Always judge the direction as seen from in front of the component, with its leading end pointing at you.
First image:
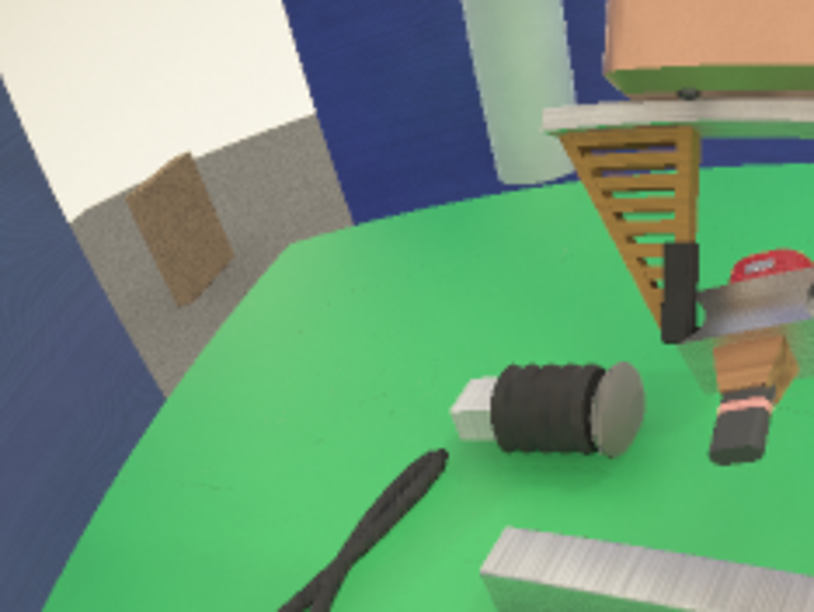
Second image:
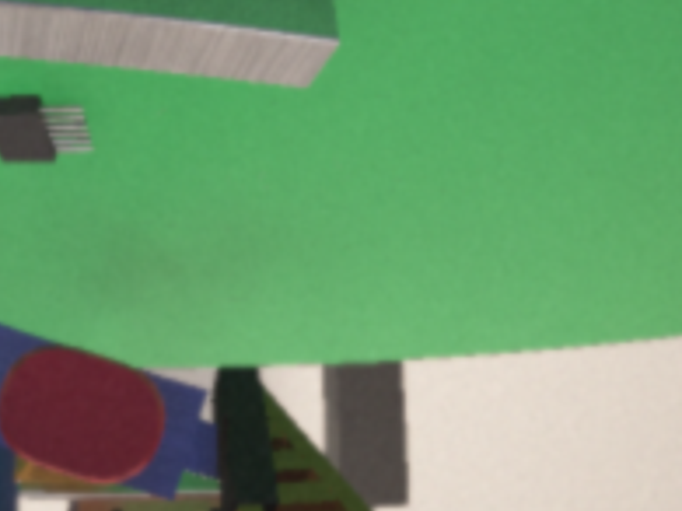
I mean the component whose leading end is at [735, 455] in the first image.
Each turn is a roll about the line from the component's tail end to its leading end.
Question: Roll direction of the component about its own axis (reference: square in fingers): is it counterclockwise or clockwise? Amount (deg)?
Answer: 17.2° counterclockwise

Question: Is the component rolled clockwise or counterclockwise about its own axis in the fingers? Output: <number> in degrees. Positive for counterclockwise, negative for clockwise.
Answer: 17.2
